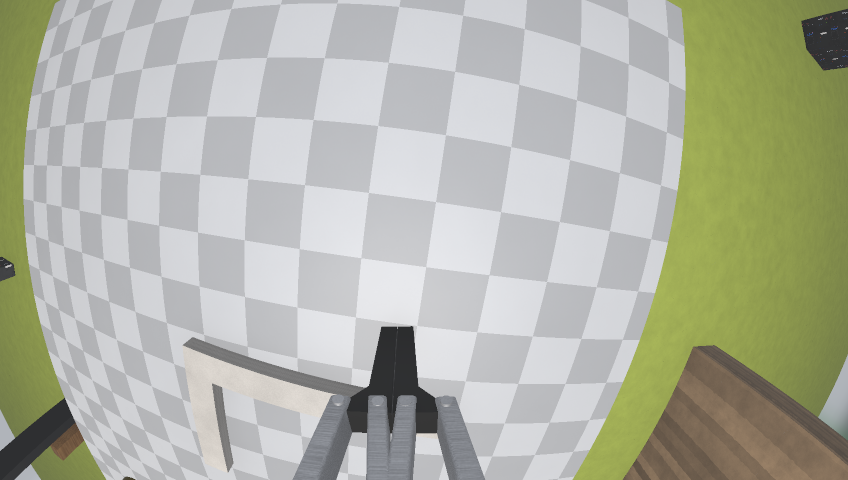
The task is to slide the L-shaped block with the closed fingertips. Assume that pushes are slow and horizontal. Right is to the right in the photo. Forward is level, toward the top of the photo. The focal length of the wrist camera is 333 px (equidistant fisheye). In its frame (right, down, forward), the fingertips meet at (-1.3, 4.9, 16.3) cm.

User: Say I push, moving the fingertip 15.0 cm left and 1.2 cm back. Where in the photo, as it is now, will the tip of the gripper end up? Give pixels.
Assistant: (167, 337)

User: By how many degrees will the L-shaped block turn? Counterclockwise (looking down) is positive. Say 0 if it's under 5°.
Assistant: 0

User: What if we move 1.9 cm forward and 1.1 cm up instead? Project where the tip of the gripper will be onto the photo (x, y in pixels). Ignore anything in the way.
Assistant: (395, 312)

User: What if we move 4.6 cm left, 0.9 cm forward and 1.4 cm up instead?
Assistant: (299, 330)

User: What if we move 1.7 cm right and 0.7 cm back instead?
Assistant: (431, 348)

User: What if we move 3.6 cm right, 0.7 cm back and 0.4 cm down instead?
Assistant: (467, 344)

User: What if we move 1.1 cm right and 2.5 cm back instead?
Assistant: (419, 378)

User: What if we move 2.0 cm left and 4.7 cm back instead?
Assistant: (365, 407)
